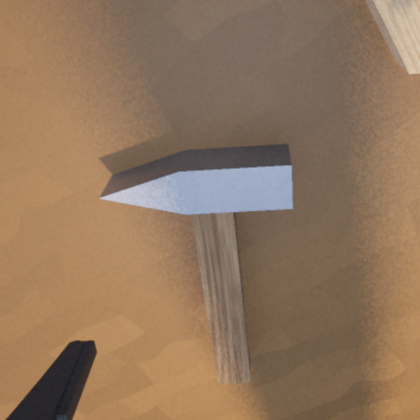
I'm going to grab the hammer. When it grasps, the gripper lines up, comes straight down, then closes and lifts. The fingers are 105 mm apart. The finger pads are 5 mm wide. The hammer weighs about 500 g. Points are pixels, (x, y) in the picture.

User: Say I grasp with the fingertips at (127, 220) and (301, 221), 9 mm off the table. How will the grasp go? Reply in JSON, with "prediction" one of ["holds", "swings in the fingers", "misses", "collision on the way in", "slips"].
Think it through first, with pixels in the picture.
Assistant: Way in: clear.
The fingers overlap it by 11 mm from their tips.
Width at the pads: 23 mm
Once gripped, the pads press on it head-on.
Weight: about 500 g
Center of mass: (216, 192), 23 mm horizontally from the middle of where it's gripped
The pads can hold that.
Answer: {"prediction": "holds"}
